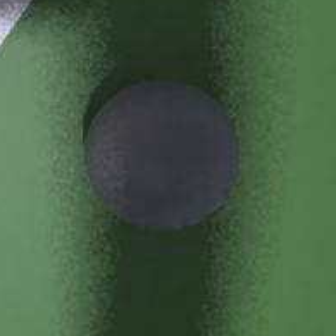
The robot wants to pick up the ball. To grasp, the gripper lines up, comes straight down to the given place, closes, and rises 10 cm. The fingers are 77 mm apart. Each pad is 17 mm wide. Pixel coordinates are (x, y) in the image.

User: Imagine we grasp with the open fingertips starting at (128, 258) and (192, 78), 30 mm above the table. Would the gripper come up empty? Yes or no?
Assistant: No
